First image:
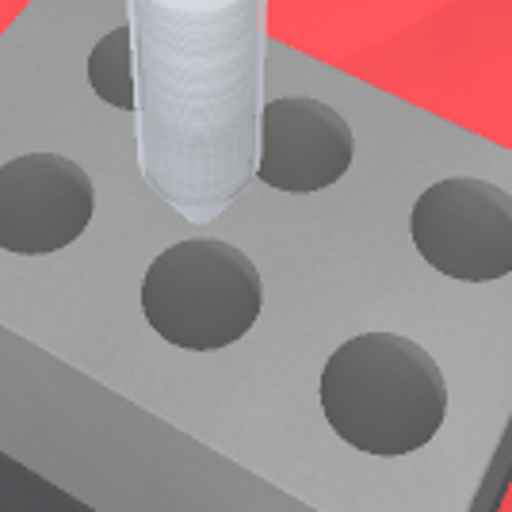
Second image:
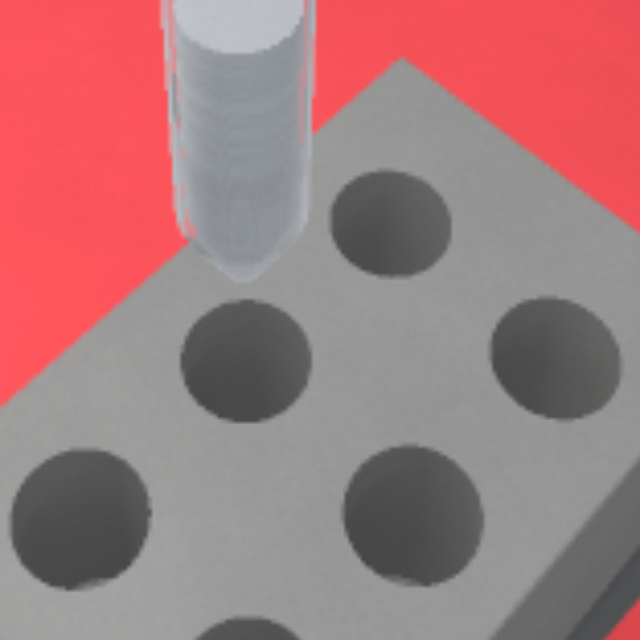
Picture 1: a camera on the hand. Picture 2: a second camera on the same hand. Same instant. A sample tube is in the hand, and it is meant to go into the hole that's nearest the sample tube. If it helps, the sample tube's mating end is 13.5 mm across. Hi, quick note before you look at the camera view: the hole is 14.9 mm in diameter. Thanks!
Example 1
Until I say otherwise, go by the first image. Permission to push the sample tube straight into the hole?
Yes. It's lined up and straight, so push it straight in.
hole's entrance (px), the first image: [201, 292]
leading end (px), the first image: [200, 211]
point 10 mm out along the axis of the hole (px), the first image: [201, 251]
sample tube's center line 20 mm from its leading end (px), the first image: [198, 110]
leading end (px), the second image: [243, 268]
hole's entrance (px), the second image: [246, 359]
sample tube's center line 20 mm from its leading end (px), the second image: [241, 159]
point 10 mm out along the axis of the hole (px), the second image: [245, 314]
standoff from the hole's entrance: 19.4 mm
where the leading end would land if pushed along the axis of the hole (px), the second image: [244, 359]
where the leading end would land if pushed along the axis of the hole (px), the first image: [201, 294]

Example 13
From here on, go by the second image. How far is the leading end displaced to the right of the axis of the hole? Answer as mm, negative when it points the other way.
-0.2

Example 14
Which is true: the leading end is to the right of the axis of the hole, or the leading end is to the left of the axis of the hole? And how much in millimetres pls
0.2 mm left
